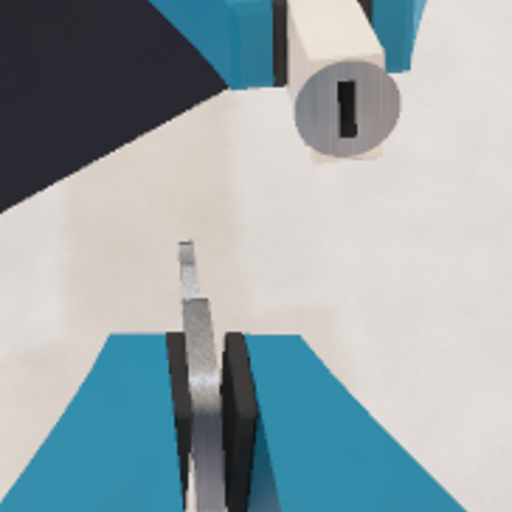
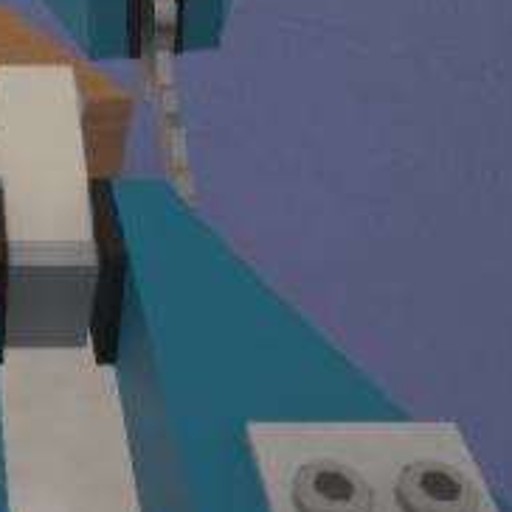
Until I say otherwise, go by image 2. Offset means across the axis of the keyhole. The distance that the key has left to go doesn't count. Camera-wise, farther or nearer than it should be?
Farther
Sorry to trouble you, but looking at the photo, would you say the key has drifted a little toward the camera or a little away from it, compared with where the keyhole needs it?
away
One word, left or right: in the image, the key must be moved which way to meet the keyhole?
left
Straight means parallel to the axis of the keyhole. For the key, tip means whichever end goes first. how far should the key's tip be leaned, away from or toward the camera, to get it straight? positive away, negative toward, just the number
-2°
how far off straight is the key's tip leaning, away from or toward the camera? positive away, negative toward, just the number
+2°
